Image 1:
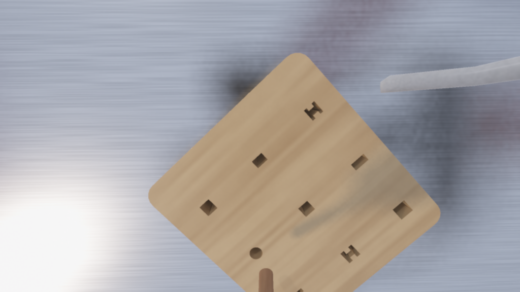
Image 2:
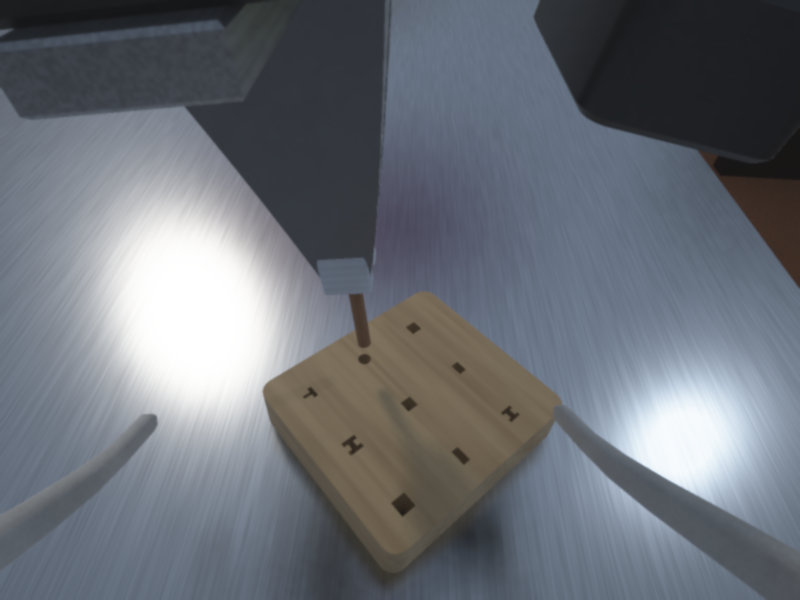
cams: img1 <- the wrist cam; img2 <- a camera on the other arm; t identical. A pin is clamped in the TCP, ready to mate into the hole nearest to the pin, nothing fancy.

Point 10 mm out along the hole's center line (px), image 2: (364, 340)
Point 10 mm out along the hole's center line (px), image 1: (256, 270)
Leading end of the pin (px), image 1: (266, 273)
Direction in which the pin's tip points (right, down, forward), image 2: [0.08, 0.72, 0.68]
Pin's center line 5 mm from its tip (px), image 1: (266, 286)
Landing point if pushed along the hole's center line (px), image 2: (364, 365)
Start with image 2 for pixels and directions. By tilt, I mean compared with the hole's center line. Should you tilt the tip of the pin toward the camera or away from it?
away
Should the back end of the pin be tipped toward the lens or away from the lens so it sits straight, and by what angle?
Toward the lens, 3°
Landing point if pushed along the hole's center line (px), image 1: (264, 252)
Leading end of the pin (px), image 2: (364, 343)
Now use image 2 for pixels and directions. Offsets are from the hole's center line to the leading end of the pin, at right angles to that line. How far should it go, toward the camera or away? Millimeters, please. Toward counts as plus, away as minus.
-3 mm
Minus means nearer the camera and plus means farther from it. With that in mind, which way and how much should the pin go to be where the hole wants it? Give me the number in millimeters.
+3 mm
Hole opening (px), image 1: (256, 253)
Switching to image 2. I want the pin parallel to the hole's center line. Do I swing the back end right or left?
Right
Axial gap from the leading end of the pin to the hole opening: 12 mm
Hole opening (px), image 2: (364, 359)
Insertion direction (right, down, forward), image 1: [-0.03, -0.18, 0.98]
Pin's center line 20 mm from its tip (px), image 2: (356, 297)
